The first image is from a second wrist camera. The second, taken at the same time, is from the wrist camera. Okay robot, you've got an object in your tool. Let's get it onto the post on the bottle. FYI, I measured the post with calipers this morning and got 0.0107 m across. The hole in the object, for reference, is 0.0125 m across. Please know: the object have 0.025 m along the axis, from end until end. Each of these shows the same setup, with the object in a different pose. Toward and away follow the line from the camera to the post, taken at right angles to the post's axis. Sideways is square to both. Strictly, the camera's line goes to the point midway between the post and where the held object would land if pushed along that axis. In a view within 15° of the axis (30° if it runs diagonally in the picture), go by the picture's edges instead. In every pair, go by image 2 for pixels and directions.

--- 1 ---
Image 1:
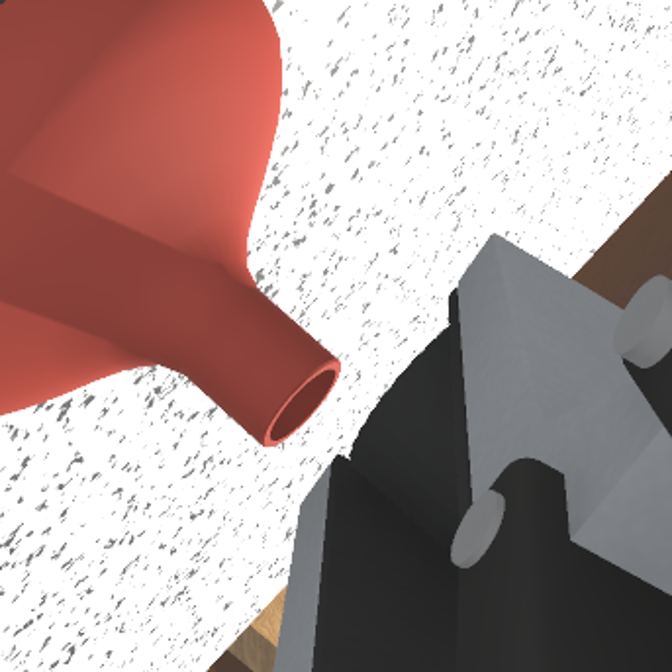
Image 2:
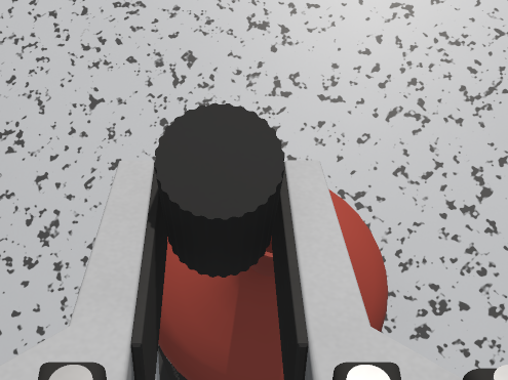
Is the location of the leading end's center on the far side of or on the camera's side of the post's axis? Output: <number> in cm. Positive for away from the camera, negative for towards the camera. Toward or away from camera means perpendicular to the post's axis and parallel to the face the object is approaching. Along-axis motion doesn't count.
-0.4

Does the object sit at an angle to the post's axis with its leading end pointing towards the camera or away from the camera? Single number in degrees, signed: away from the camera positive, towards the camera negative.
0
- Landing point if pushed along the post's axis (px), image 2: [219, 244]
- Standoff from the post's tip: 0.9 cm

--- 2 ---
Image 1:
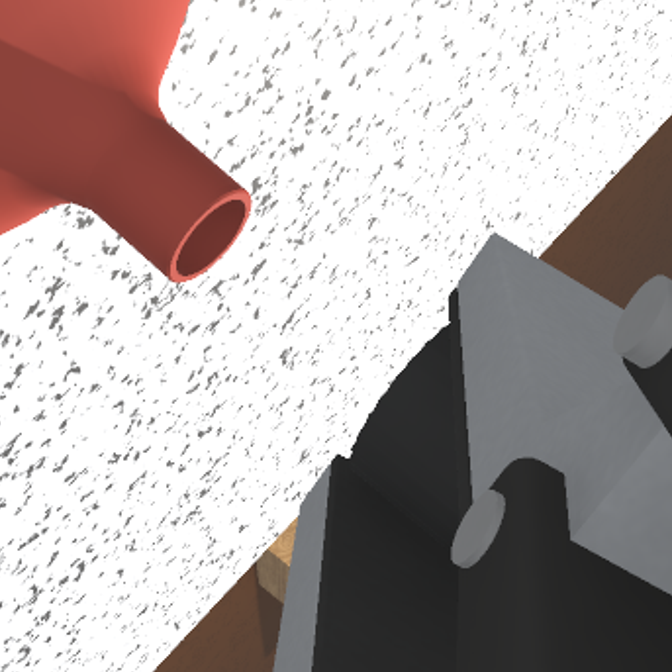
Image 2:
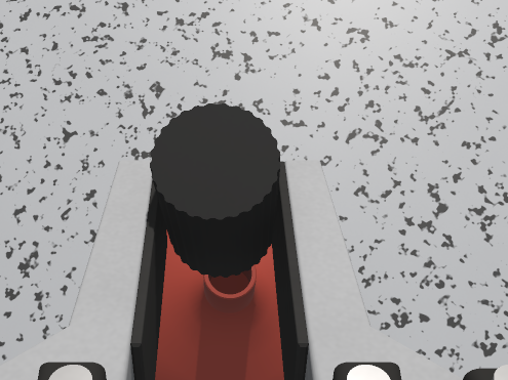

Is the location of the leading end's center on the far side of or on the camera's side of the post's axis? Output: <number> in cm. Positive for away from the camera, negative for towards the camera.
0.1

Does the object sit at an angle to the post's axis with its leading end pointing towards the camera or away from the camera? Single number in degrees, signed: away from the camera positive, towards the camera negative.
0
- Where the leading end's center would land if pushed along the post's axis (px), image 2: [221, 270]
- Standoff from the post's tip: 2.4 cm

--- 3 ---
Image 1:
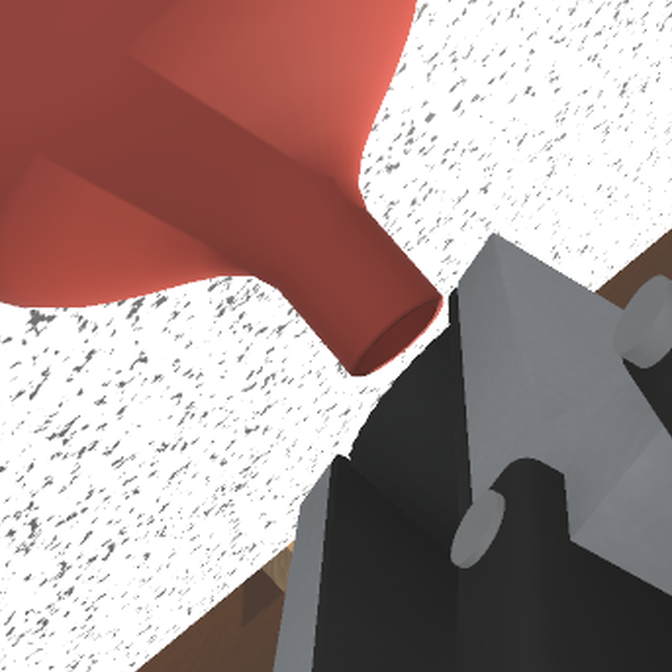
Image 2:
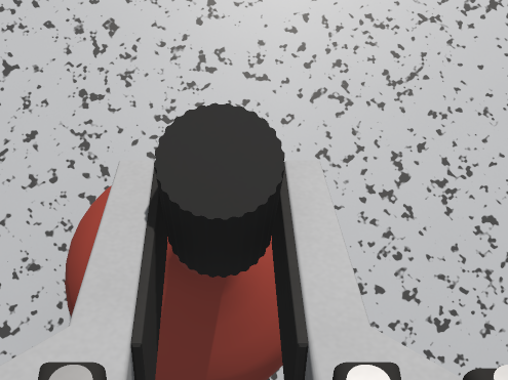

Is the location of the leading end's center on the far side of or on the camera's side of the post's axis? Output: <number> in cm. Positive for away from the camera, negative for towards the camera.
0.0

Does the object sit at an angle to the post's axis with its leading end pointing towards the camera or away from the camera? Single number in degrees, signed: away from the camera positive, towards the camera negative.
-1
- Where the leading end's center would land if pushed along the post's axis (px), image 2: [216, 235]
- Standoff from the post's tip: 0.5 cm

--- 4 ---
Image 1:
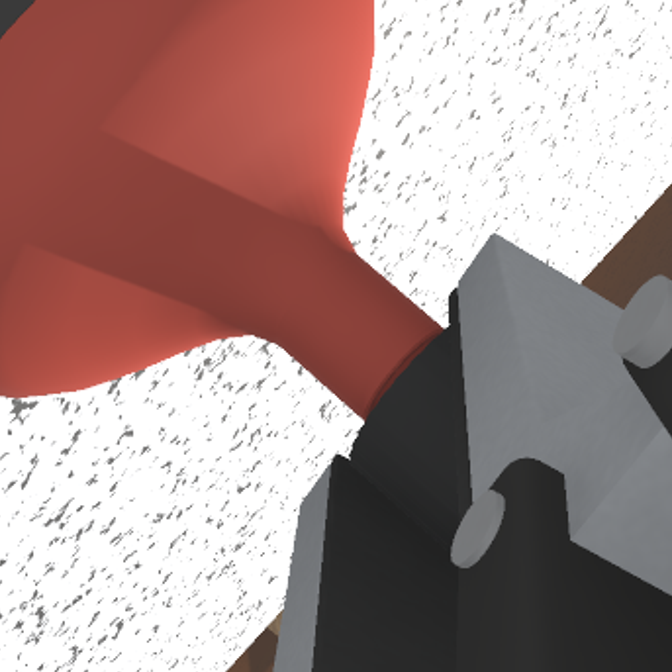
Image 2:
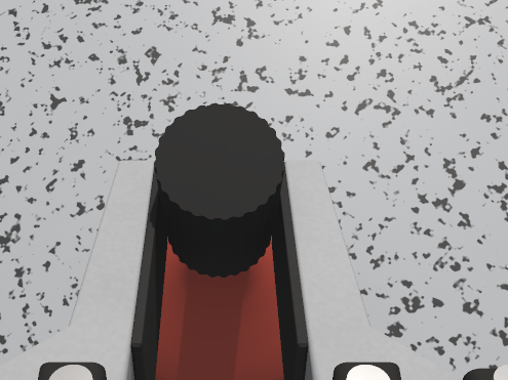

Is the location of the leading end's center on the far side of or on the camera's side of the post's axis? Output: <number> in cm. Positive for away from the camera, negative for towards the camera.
0.0

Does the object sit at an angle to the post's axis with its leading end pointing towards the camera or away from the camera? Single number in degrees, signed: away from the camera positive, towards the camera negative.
0
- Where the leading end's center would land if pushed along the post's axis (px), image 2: [219, 230]
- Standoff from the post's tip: 0.1 cm

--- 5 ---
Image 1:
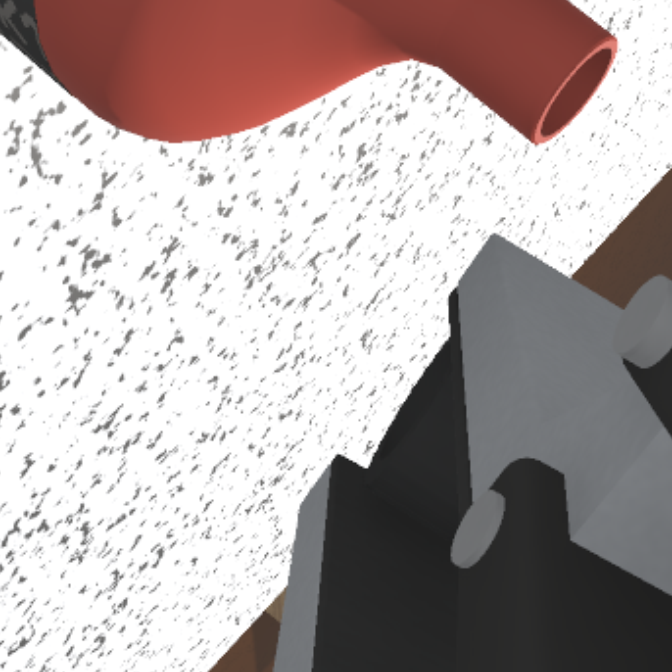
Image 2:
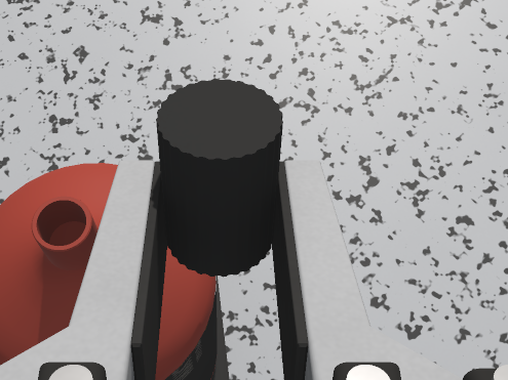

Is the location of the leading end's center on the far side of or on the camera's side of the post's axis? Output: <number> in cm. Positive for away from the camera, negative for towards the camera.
-1.2

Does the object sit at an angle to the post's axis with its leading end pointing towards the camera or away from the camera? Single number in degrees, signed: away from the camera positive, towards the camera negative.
-19
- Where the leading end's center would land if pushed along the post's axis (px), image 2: [219, 245]
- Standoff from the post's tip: 0.5 cm

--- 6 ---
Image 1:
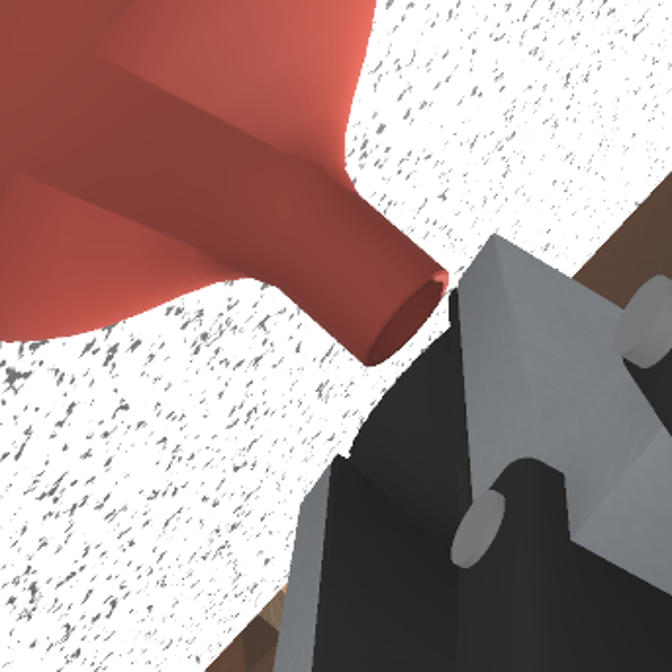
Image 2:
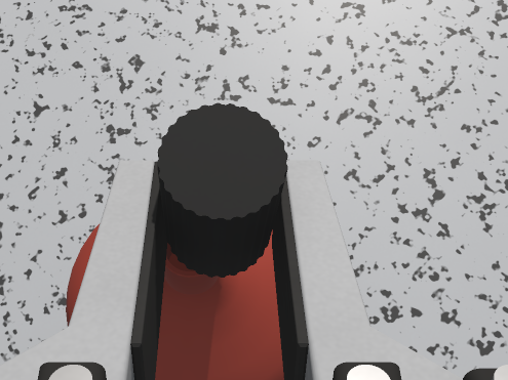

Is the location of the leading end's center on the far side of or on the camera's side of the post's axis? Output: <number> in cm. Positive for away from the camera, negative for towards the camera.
0.2

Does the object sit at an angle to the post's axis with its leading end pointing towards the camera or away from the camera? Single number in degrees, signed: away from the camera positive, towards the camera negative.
0
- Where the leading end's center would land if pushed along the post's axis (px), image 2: [217, 234]
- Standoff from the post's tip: 0.4 cm
